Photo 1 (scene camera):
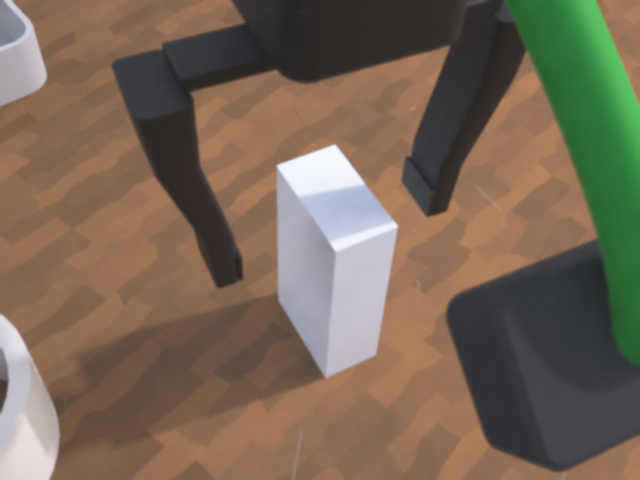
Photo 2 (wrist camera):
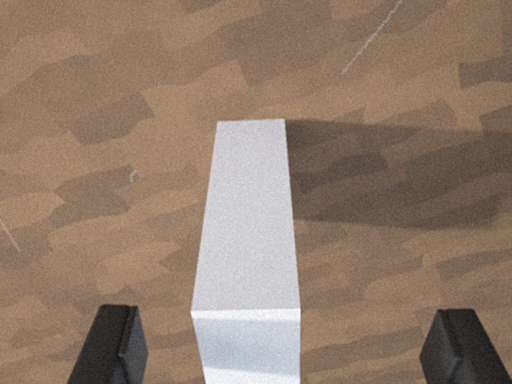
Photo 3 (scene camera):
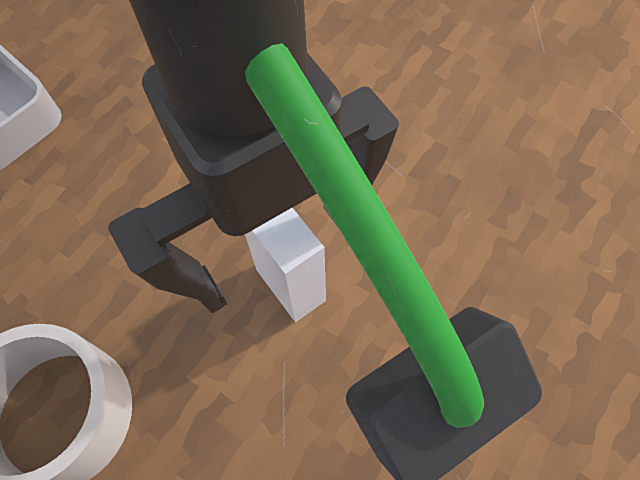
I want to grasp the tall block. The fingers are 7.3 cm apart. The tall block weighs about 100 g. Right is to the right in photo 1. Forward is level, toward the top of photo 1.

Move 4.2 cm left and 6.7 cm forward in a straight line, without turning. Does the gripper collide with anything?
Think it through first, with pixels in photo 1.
Path of the gripper's tip: (326, 228) to (225, 103)
Height above the table: 8.8 cm to 8.8 cm
Nothing is in the way.
Answer: No
